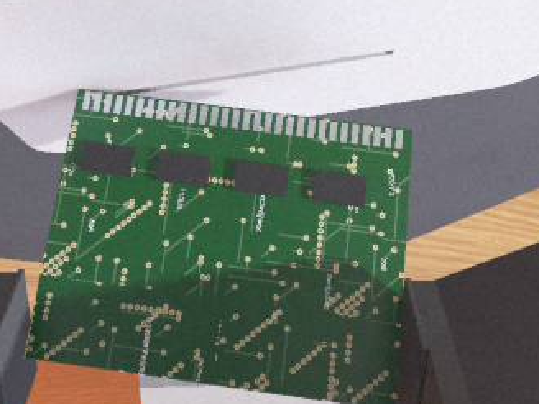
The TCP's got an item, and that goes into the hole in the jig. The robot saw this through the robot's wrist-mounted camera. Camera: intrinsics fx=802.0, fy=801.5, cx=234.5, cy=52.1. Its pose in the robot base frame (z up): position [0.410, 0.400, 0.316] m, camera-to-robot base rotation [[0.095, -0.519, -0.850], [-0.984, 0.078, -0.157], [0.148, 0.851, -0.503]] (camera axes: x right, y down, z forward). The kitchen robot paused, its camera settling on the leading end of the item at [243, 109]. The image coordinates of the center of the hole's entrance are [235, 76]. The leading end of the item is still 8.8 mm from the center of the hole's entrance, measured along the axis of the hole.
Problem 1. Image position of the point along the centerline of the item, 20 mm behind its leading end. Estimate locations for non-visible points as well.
[229, 217]
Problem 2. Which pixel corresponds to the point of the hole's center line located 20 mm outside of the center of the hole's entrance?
[251, 175]
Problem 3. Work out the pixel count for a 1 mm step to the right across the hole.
5.1
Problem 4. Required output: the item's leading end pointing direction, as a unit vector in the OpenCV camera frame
[0.13, -0.93, 0.33]
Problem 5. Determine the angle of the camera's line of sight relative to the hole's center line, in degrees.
72
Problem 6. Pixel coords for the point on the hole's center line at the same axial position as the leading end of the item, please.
[242, 119]
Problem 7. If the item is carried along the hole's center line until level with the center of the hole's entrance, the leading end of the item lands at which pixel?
[236, 65]
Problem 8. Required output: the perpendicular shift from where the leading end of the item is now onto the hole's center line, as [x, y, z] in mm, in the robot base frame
[-6.8, -0.7, -1.3]
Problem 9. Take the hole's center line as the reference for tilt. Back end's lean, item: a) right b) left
b
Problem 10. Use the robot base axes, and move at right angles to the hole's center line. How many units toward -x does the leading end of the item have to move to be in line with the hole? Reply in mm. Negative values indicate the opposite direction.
+7
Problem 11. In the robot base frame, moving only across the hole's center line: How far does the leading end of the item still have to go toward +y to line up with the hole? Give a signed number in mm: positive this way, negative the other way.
-1
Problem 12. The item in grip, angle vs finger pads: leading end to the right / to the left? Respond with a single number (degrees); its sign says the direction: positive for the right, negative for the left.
+6
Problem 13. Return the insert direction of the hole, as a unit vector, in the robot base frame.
[0.19, 0.03, -0.98]
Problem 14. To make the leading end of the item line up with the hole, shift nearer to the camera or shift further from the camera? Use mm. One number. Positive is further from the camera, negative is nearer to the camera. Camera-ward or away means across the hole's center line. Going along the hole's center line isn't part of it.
+7
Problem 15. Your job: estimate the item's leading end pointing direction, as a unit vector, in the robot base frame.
[0.22, -0.25, -0.94]
